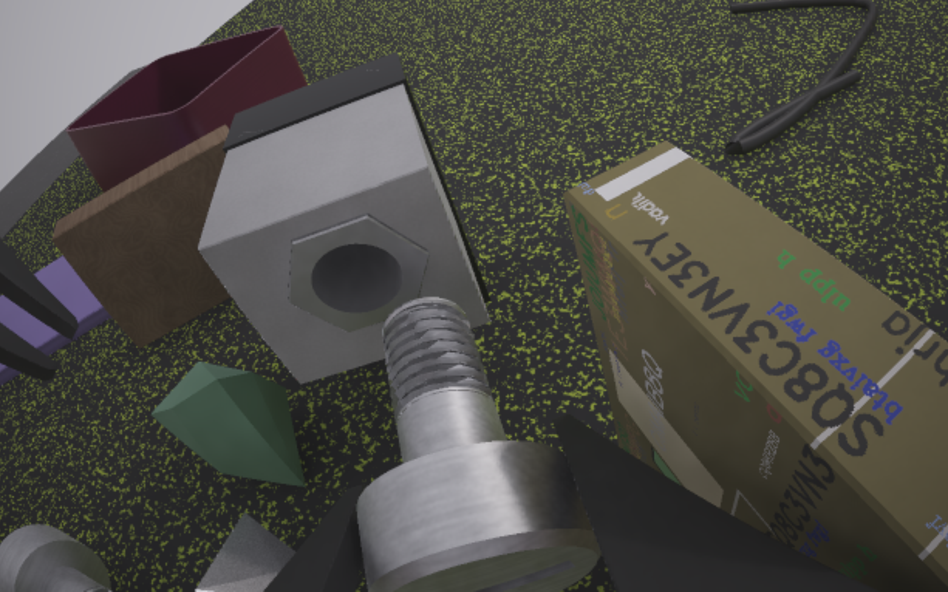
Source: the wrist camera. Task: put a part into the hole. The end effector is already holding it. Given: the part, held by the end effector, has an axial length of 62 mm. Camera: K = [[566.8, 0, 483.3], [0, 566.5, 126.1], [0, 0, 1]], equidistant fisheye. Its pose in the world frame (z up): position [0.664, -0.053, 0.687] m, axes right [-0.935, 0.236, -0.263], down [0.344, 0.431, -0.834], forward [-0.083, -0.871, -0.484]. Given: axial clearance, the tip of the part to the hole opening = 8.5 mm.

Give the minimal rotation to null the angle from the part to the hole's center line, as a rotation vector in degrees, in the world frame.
[0, 0, 0]
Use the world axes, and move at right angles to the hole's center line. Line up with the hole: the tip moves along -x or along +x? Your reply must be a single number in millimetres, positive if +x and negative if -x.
10
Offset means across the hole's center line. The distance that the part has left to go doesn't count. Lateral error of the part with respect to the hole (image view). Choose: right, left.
Right
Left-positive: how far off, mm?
-13 mm
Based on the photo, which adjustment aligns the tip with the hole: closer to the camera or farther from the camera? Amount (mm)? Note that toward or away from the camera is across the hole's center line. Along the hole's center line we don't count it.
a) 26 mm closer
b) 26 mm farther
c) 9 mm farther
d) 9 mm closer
d
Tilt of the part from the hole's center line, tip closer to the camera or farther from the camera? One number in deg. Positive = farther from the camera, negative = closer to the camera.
0
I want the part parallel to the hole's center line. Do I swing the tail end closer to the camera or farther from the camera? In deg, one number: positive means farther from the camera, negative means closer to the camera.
0
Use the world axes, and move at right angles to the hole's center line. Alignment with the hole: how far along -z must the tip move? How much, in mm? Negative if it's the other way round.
-12
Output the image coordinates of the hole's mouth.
[357, 280]
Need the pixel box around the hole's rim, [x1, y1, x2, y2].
[311, 243, 402, 312]
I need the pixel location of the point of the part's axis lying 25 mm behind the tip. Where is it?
[446, 416]
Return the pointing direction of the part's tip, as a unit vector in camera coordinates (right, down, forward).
[-0.24, -0.43, 0.87]
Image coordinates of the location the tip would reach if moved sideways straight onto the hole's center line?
[359, 306]
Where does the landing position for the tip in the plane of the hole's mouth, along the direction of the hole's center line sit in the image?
[419, 301]
